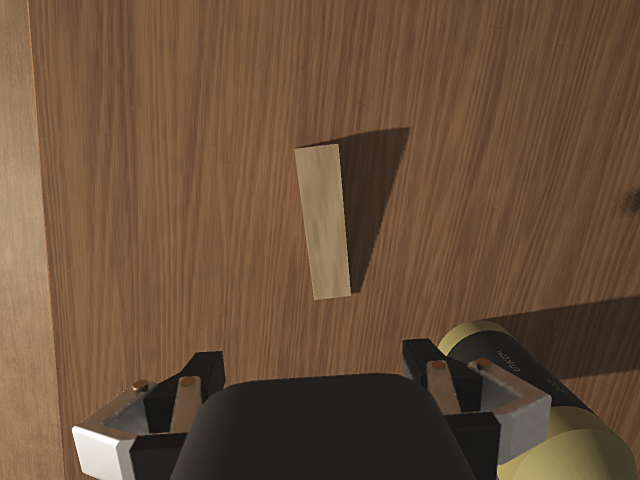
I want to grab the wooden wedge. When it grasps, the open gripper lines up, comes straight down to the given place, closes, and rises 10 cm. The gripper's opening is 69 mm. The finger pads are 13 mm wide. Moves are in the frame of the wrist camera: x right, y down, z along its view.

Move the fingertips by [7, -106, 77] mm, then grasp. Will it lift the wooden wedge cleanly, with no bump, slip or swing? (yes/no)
yes

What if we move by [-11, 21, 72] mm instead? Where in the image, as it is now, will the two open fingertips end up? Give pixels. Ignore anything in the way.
[236, 360] and [355, 352]

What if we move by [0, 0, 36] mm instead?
[242, 341] and [386, 332]
